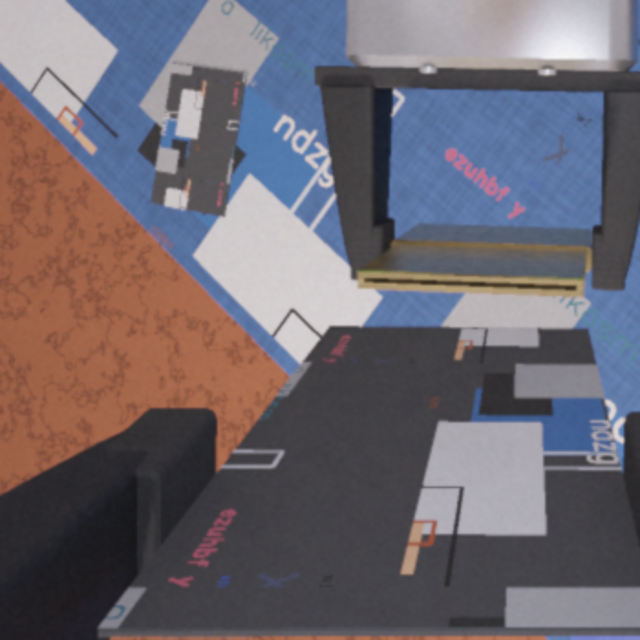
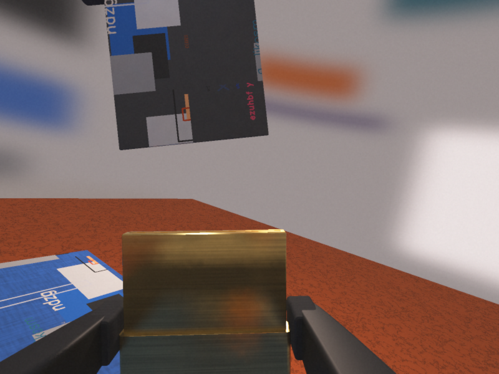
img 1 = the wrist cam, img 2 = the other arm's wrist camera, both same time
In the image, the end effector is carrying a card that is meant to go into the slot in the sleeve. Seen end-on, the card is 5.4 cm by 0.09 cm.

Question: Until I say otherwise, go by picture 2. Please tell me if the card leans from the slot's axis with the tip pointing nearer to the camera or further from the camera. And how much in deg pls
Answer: 3° nearer
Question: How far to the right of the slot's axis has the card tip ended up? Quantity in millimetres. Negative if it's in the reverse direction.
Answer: -3
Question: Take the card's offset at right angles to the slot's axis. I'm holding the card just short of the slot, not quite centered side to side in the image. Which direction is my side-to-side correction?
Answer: Rightward.
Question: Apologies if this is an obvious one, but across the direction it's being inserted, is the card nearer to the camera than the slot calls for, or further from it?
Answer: further
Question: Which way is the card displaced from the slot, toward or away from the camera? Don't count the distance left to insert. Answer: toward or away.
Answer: away
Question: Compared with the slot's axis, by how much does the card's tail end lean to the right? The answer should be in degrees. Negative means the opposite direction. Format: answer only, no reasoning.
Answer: -5
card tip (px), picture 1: (459, 328)
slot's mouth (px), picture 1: (469, 284)
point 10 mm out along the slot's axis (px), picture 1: (462, 293)
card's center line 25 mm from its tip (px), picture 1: (447, 377)
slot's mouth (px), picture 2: (205, 231)
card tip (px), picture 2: (194, 142)
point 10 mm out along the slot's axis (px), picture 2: (205, 204)
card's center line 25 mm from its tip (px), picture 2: (187, 74)
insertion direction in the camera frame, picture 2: [0.01, 1.00, 0.03]
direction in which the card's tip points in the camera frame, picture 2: [0.11, 0.99, -0.01]
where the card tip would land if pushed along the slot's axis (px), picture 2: (196, 231)
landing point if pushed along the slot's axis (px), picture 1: (483, 290)
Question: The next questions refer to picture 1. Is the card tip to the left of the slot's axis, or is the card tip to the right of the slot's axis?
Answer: right
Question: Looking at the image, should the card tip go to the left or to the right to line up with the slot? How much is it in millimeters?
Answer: 4 mm left
